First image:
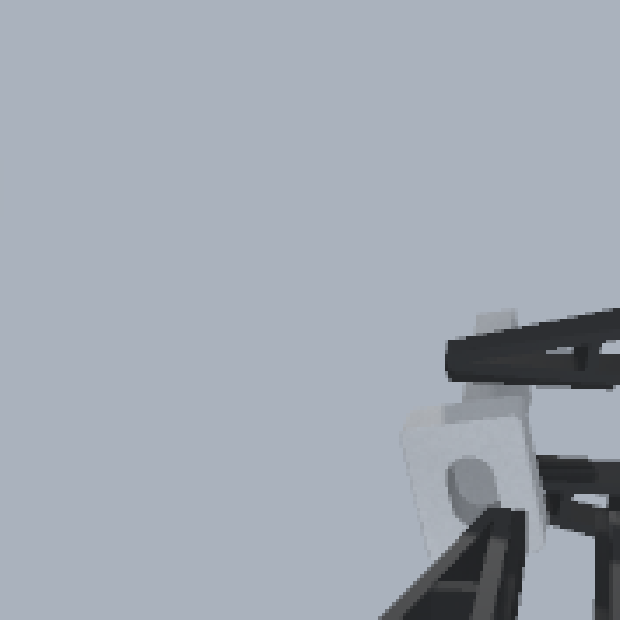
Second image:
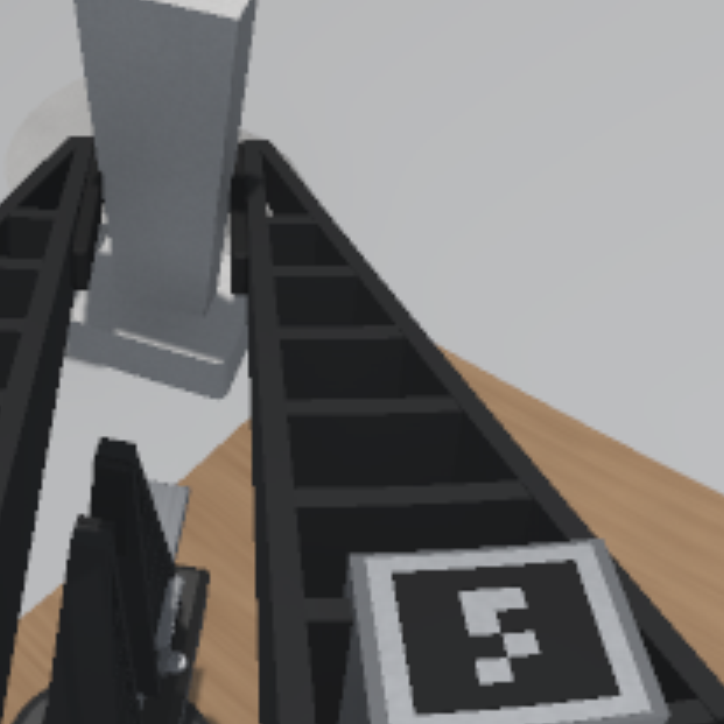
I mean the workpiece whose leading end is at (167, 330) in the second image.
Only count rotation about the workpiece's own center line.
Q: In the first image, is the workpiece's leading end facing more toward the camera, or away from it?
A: toward
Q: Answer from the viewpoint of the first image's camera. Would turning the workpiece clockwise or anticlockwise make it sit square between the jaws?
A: clockwise
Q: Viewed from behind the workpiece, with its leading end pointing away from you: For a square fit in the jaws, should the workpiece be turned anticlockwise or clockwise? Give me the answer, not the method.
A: anticlockwise
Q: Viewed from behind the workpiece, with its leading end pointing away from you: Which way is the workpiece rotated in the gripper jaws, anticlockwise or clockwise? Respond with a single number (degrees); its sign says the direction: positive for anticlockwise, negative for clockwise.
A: -19
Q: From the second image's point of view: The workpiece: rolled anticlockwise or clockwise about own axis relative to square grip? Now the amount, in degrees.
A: 19 degrees clockwise
